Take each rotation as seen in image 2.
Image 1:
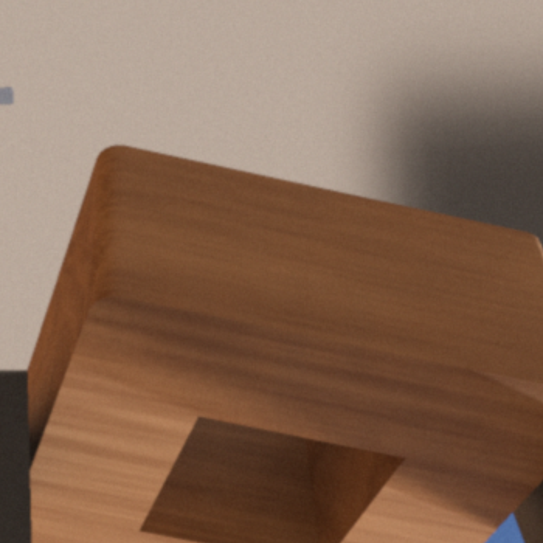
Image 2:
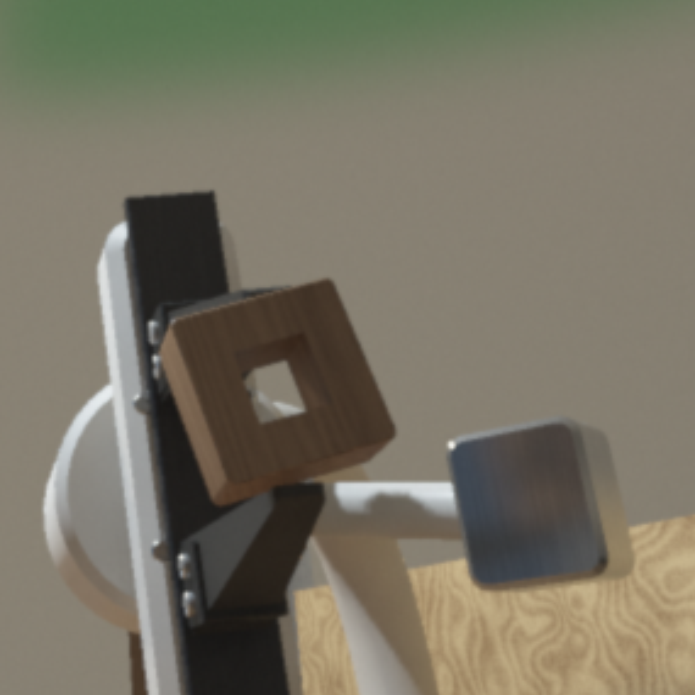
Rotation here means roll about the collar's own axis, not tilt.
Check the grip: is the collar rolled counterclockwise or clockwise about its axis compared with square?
Counterclockwise
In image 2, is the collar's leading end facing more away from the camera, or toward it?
Toward
